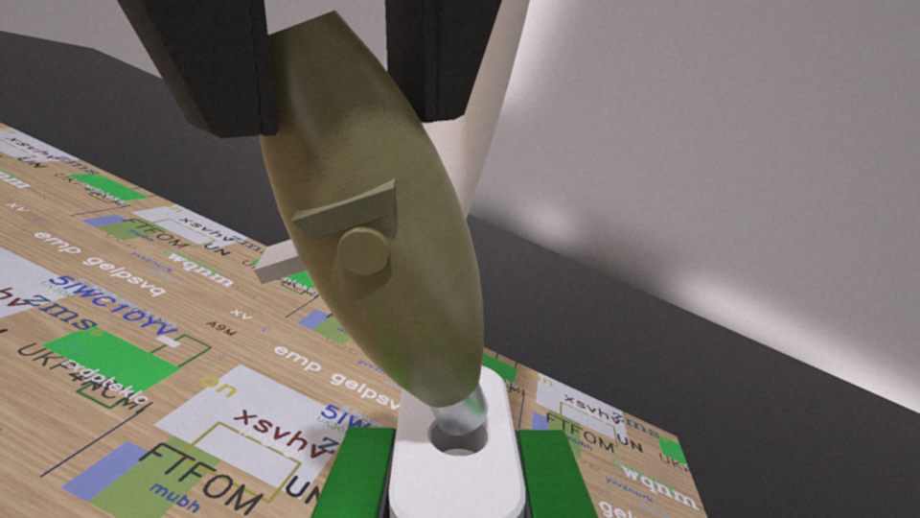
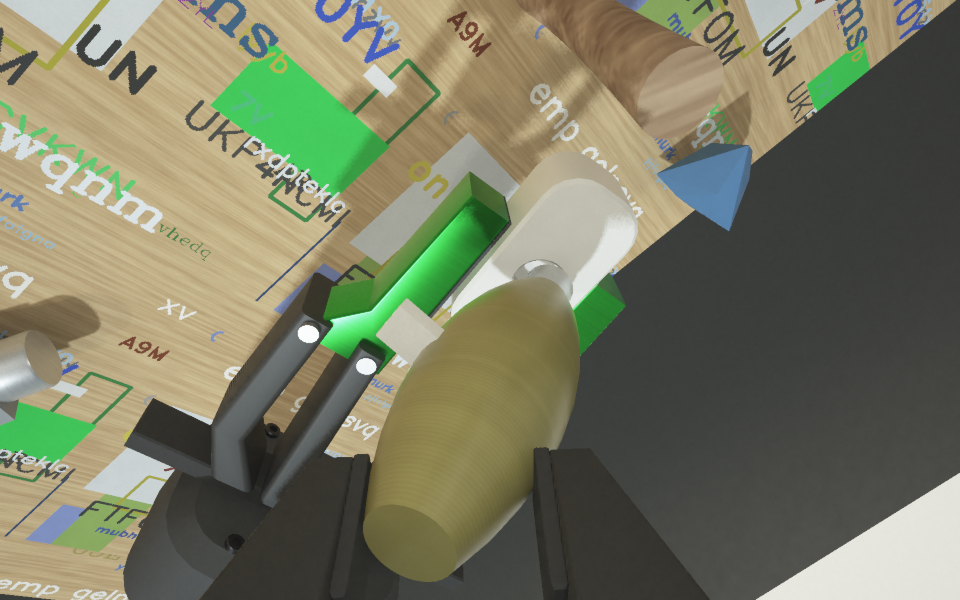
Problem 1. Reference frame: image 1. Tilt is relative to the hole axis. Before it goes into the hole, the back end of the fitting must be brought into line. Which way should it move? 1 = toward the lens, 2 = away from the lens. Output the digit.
2
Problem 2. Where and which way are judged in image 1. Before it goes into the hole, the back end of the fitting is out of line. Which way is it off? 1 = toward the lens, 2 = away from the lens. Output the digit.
1
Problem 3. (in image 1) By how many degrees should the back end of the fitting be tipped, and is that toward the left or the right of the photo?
18.7°, toward the right.
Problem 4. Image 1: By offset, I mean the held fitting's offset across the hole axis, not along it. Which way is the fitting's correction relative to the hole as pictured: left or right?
Left
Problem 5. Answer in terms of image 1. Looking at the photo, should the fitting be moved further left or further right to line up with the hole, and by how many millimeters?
Further left, 0.6 mm
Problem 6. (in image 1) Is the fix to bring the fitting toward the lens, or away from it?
Toward the lens, 2.0 mm.
